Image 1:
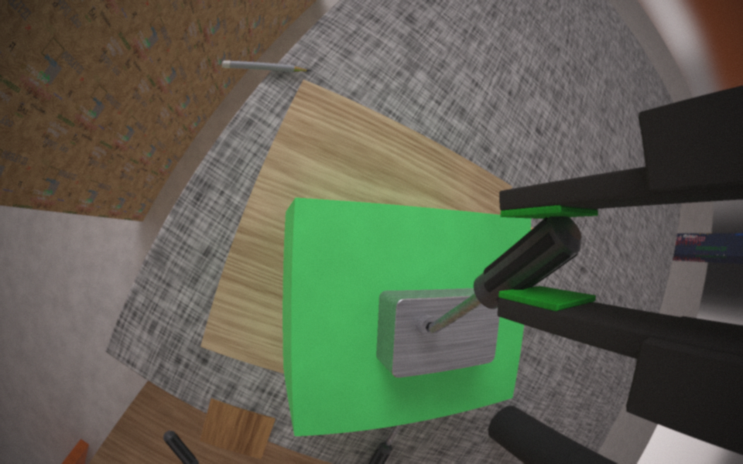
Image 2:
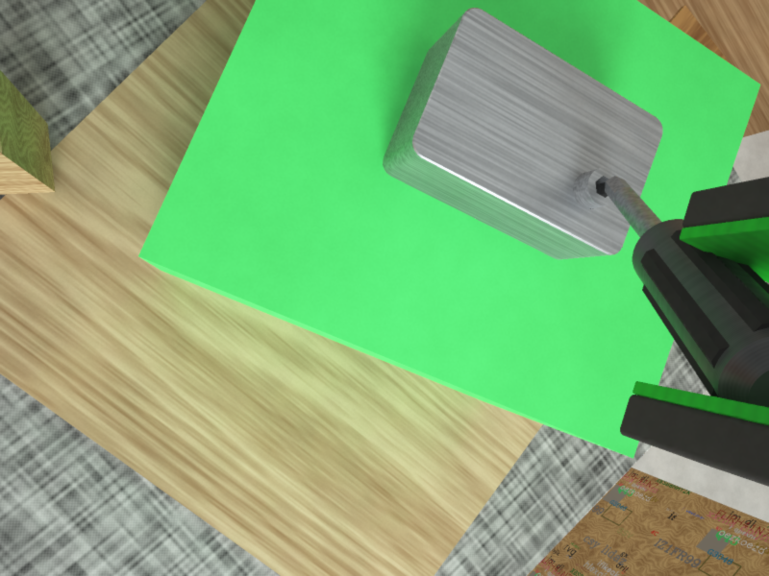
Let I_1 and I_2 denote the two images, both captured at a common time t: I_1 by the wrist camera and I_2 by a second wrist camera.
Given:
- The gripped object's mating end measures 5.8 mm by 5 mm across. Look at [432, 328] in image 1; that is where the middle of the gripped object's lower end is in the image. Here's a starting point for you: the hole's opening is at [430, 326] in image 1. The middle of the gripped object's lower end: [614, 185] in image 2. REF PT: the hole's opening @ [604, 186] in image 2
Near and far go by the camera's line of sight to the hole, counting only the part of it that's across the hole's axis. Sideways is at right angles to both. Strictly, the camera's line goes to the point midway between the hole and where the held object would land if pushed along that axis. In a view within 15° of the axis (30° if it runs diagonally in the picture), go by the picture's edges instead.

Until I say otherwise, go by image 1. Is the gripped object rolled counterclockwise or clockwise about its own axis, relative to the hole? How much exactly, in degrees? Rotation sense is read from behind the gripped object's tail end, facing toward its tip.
Counterclockwise, 3°
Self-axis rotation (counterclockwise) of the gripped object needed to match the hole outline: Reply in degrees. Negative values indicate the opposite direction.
-3
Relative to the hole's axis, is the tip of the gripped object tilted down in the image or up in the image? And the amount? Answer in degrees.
Down, 33°
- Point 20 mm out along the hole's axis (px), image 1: [450, 337]
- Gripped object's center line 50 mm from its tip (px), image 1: [496, 285]
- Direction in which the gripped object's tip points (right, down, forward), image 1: [-0.37, 0.56, 0.74]
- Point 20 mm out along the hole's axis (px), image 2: [655, 173]
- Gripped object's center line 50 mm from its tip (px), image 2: [680, 265]
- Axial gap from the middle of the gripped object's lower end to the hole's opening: 3.5 mm
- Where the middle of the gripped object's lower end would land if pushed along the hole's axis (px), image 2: [606, 187]
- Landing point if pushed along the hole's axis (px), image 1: [429, 327]
